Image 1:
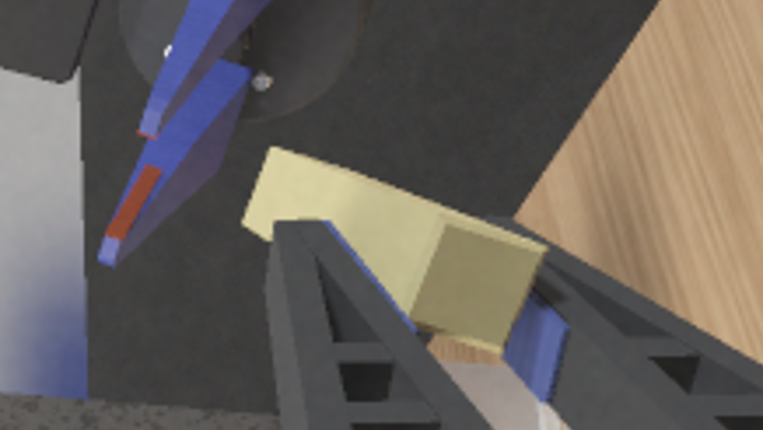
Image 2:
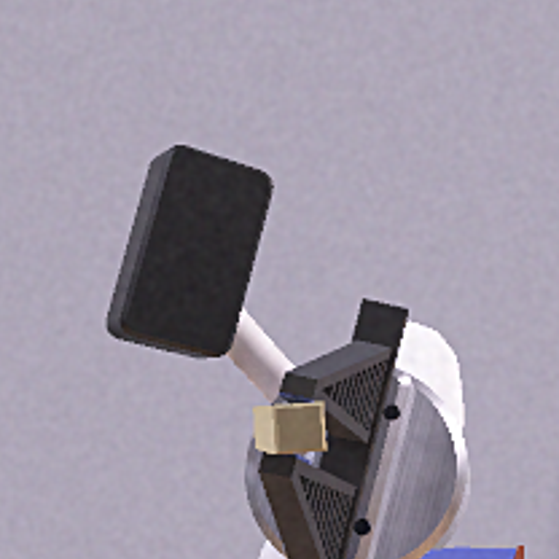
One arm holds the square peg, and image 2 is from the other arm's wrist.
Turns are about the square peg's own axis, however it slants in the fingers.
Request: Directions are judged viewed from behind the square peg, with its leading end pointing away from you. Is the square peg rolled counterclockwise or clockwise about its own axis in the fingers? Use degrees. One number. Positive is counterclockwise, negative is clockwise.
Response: -18.0
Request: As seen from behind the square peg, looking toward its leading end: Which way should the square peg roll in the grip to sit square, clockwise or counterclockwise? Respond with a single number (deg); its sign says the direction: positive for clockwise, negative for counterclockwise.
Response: -18.0
